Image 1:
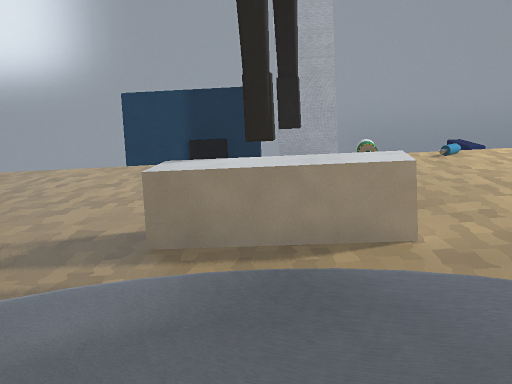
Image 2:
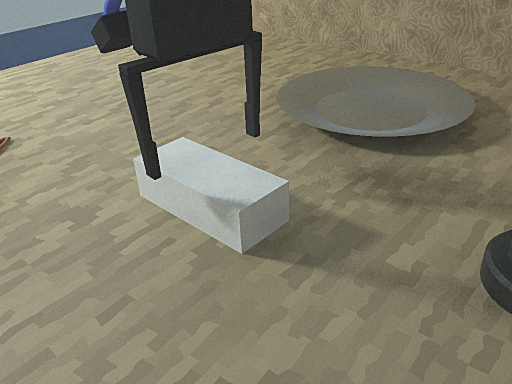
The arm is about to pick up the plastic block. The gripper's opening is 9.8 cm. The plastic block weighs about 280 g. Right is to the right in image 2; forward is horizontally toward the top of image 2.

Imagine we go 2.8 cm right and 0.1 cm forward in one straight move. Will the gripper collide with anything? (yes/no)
no
